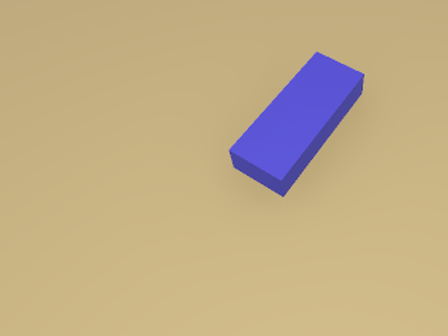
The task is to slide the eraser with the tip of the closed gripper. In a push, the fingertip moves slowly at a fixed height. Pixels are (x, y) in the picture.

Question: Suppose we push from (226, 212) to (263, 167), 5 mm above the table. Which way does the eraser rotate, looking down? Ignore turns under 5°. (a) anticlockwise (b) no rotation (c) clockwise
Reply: b
